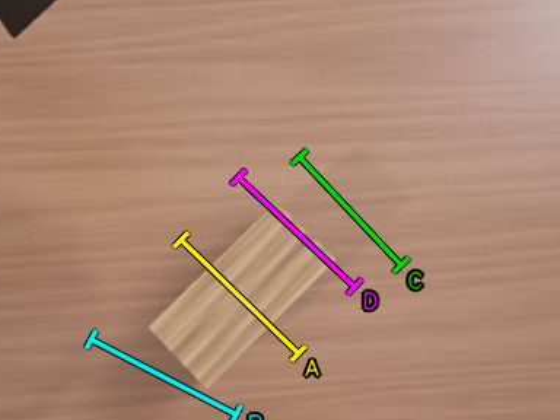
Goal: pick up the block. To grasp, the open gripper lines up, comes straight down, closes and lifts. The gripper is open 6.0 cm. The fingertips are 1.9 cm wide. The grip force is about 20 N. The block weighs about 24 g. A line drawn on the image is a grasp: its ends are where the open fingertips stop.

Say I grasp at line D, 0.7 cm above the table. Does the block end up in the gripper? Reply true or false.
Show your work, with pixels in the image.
Open fingertips: [238, 177] and [354, 286]
Way in: clear.
The fingers overlap it by 1.4 cm from their tips.
Width at the pads: 2.8 cm
Once gripped, the pads press on it head-on.
Weight: about 24 g
Center of mass: [239, 293], 2.9 cm horizontally from the middle of where it's gripped
The pads can hold that.
Answer: true
